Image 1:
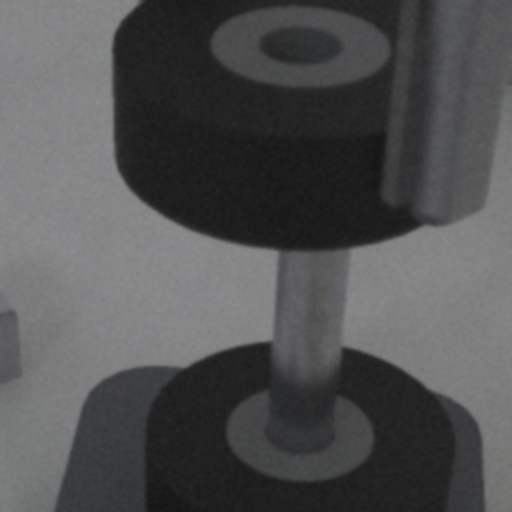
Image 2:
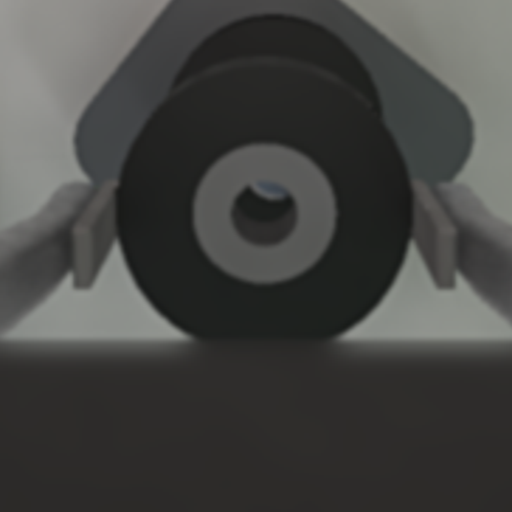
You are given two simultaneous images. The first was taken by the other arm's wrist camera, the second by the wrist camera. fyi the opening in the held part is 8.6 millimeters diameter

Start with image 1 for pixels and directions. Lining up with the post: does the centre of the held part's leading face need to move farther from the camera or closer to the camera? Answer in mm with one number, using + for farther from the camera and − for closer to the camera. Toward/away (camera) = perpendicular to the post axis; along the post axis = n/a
0.5
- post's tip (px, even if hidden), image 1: (321, 168)
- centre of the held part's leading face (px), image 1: (293, 157)
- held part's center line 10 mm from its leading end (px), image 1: (298, 71)
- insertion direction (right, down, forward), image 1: [0.00, 0.76, 0.65]
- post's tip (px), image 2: (275, 171)
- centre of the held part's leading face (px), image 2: (264, 192)
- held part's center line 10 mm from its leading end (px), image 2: (264, 209)
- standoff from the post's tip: 1.5 mm
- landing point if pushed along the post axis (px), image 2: (264, 190)
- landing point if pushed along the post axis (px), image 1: (292, 169)
